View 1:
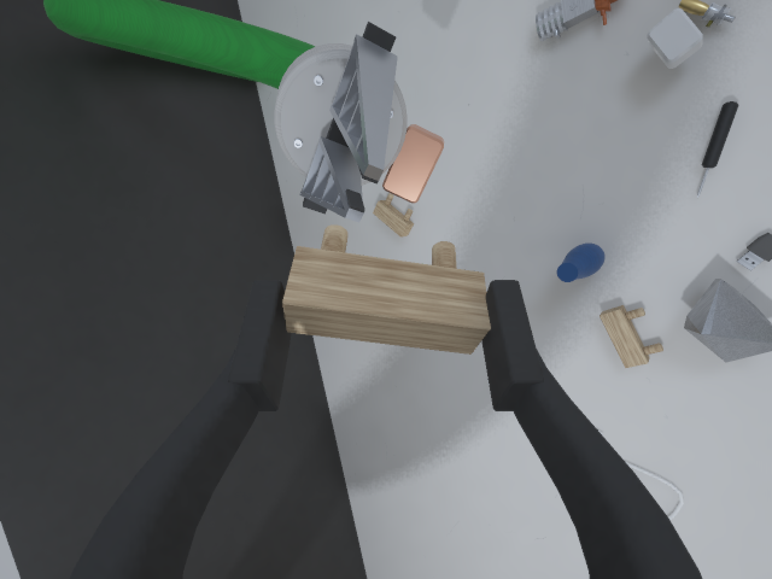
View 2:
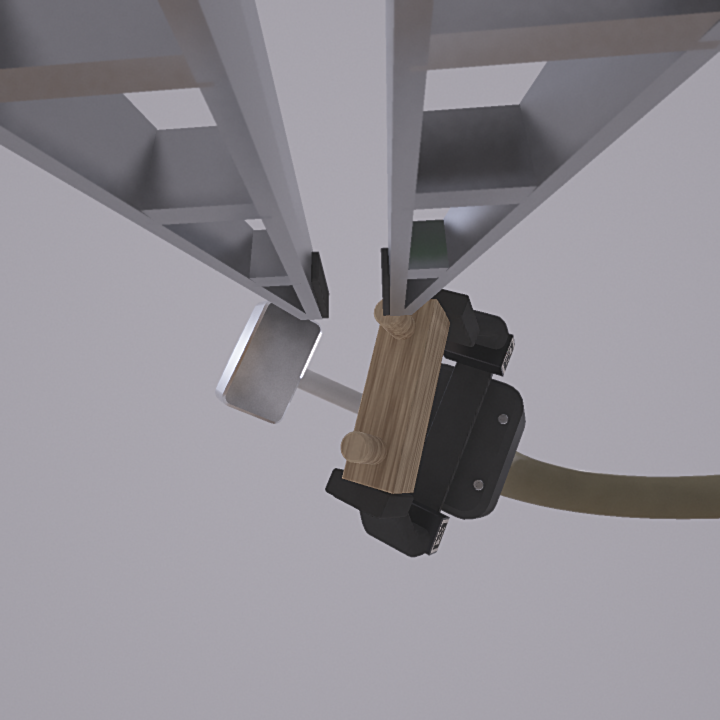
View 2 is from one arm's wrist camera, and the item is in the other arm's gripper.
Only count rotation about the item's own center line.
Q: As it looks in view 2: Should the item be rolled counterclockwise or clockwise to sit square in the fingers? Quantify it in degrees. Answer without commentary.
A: Clockwise, 8.8°
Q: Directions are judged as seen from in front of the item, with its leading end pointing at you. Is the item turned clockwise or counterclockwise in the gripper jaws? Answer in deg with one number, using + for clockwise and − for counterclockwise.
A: -8.8
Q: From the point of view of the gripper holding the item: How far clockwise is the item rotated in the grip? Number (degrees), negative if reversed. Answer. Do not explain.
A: 8.8
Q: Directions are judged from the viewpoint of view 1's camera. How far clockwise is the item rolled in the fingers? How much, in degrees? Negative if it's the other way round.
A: 8.8
